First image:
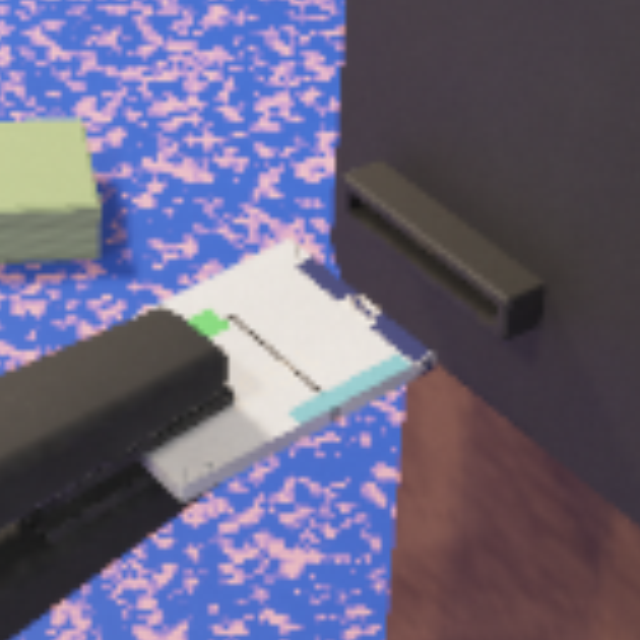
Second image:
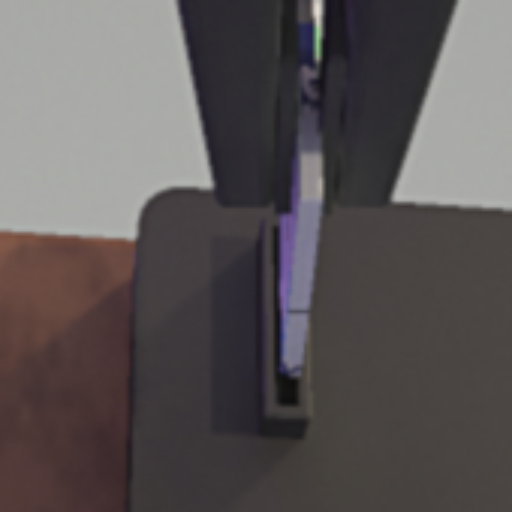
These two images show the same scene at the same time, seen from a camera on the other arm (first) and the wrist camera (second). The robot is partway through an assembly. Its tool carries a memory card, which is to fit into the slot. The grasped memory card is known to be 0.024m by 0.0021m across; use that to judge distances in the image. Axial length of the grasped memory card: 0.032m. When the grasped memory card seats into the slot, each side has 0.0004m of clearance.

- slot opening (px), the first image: (420, 256)
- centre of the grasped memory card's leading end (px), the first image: (361, 301)
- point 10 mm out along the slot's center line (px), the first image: (346, 287)
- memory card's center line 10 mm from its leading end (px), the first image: (285, 340)
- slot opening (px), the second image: (286, 314)
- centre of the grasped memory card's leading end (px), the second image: (289, 282)
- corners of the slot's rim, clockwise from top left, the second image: (272, 225), (296, 227), (300, 406), (275, 405)
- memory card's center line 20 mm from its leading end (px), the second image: (300, 171)
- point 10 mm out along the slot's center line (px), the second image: (298, 266)
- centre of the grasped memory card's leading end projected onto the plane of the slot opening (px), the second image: (278, 326)
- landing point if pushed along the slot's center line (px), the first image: (430, 272)
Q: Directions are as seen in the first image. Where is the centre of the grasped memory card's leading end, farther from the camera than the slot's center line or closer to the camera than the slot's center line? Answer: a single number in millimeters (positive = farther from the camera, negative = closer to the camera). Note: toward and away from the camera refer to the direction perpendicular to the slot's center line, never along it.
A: -0.6
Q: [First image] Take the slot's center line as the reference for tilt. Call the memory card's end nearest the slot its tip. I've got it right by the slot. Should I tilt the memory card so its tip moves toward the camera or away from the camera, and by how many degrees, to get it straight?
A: Tip away from the camera, 4°
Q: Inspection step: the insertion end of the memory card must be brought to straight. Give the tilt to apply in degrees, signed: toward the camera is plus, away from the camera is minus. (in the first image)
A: -4°
